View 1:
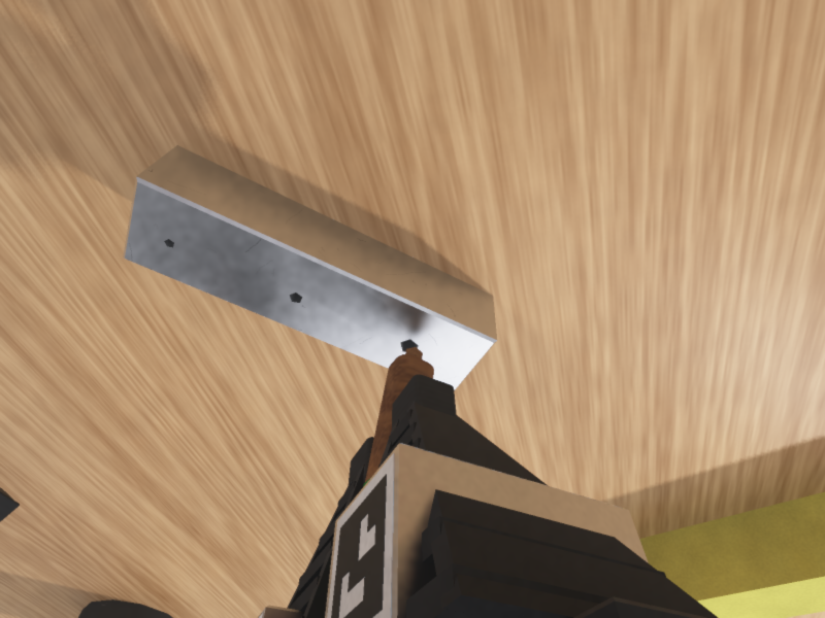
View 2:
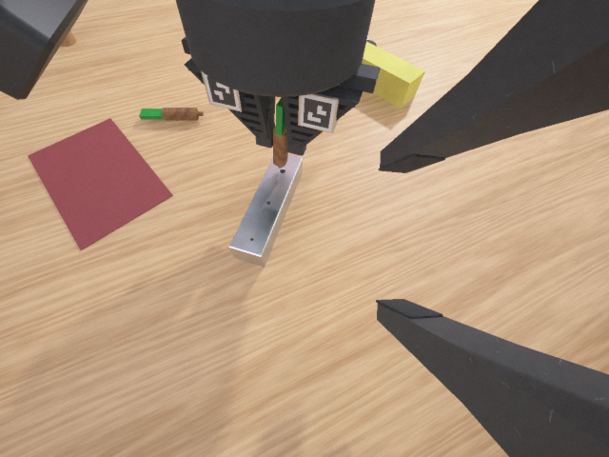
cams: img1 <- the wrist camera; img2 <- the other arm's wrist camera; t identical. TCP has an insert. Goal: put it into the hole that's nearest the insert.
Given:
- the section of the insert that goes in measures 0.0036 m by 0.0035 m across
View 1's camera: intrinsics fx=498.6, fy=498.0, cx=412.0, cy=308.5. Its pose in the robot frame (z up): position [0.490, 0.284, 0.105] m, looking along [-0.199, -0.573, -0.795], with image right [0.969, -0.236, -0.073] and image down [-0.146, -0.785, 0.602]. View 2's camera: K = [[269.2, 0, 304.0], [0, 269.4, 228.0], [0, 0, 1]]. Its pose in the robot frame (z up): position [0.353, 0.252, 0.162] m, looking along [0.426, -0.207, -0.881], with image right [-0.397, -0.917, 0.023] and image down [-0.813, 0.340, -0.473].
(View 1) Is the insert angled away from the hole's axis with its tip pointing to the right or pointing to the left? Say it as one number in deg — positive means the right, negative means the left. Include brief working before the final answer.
Tip at (414, 352)
10 mm back along its center line: (408, 389)
If it were straight, that would be at (410, 386)
The difference has a component of 2.0 px to the left
At about 5.06 px/mm, that's 2.0 / 5.06 = 0.4 mm
Its back end leans asin(0.4 / 10) = 2° that way, so its tip points to the right
=> 2

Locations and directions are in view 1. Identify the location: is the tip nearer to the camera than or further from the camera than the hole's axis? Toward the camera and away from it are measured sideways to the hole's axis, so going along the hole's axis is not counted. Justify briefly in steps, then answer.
View 1: tip at (414, 352), hole at (408, 346)
View 2: tip at (279, 166), hole at (282, 171)
Let g be the gap along the axis, d the offset away from view 1's camera, and s the offset to the right in view 1
s ≈ 1.3 mm
In view 1 it looks 1.1 mm out along the axis: 0.66 g + 0.75 d - 0.01 s = 1.1
In view 2 it looks -1.5 mm across the axis (right is positive): 1.0 d + 0.01 s = -1.5
Solving: g = 3.4 mm, d = -1.5 mm
=> Nearer

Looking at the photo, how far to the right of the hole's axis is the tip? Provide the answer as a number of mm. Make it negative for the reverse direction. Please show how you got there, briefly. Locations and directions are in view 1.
Tip at (414, 352), hole at (408, 346)
Gap along the axis ≈ 3.5 mm
Pushed straight in, it lands at (415, 341)
Its miss has a component of 5.8 px to the right
Scale that way ≈ 4.55 px/mm
Offset = 5.8 / 4.55 = 1.3 mm
=> 1.3
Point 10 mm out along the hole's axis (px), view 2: (281, 160)
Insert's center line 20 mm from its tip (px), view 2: (281, 144)
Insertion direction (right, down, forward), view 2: [-0.02, 0.47, 0.88]
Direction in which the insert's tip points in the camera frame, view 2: [-0.11, 0.44, 0.89]
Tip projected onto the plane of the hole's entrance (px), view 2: (280, 169)

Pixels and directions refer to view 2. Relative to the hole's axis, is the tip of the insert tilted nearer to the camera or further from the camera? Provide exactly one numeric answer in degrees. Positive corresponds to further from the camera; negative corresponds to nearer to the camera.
2

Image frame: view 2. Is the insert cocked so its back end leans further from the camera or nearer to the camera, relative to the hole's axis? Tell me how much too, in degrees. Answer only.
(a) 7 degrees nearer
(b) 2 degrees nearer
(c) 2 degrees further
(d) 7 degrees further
b
